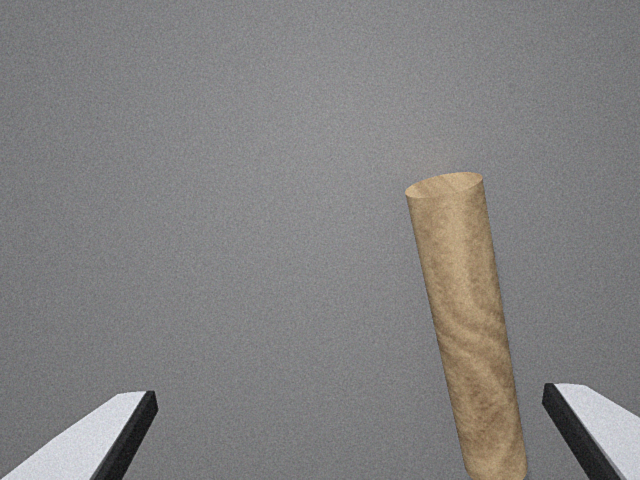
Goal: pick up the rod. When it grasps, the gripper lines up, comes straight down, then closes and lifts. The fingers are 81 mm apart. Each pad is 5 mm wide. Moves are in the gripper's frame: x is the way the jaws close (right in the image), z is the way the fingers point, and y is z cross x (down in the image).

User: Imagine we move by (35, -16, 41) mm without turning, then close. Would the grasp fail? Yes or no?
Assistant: Yes

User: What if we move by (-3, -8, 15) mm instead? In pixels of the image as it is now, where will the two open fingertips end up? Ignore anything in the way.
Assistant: (163, 328) and (505, 319)

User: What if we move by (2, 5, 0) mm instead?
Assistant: (171, 419) and (550, 413)
